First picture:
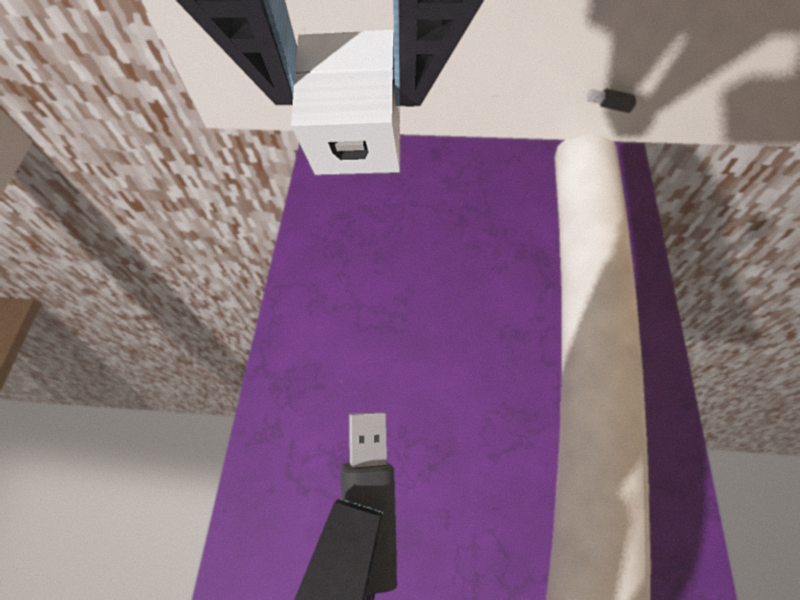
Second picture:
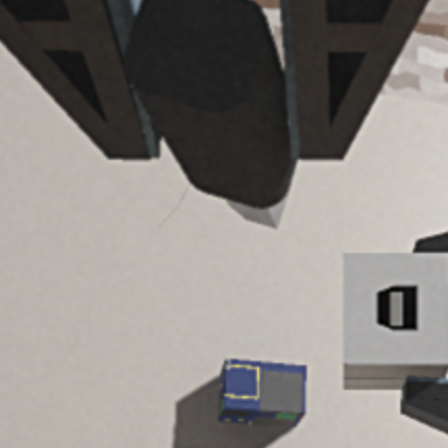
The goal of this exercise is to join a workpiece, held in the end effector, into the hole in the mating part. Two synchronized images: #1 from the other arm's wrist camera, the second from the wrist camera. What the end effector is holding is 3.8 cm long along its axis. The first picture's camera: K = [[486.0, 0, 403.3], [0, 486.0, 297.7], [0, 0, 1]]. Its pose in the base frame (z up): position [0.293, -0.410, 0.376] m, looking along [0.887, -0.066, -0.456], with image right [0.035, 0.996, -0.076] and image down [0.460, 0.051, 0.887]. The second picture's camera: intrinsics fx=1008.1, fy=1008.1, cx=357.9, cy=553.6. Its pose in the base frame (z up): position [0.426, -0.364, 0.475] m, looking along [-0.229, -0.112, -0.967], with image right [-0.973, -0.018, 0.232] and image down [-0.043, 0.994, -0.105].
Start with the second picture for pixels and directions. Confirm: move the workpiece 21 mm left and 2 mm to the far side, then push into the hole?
No. That move goes the wrong way. Tilt the workpiece's back end 4° right, pivoting on its tip. Turn it 18° counterclockwise, as seen from its back end. Move the workpiece 21 mm right and 2 mm to the far side. Then slide it straight in.
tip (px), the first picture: (366, 413)
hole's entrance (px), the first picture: (349, 150)
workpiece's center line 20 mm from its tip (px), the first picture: (367, 500)
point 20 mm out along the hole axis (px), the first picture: (346, 231)
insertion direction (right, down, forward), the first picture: [0.01, -0.97, 0.25]
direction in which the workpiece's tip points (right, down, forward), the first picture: [-0.03, -0.98, 0.18]
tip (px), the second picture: (260, 193)
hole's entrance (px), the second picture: (397, 308)
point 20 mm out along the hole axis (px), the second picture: (402, 273)
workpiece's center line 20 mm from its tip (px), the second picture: (231, 127)
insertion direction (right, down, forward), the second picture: [-0.01, 0.05, 1.00]
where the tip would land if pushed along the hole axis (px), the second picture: (287, 319)
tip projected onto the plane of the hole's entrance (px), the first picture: (371, 192)
